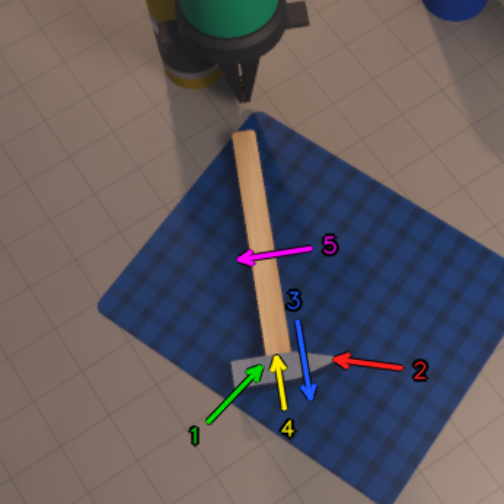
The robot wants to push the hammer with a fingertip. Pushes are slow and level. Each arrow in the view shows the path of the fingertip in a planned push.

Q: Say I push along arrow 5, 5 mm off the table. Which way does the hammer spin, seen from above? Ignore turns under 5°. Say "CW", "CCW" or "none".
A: CCW
